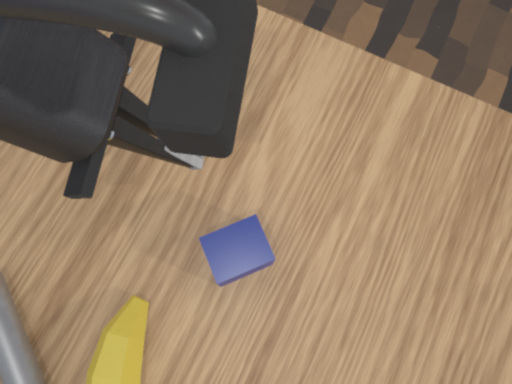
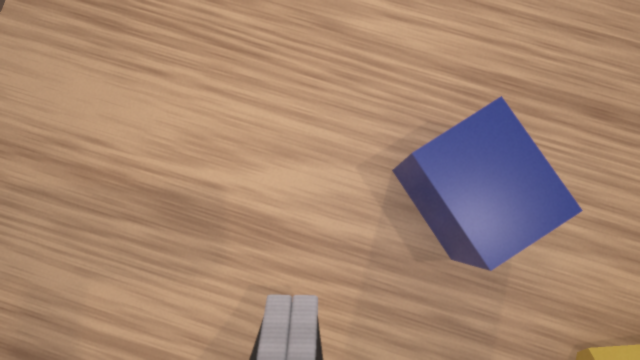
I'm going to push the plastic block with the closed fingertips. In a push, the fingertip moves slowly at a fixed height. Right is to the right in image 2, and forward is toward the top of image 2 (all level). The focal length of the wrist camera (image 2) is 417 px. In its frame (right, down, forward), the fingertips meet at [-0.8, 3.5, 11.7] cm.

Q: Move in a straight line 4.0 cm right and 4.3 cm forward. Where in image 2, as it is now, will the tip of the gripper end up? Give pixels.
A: [430, 154]

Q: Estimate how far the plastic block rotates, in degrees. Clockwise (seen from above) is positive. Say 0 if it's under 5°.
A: 29
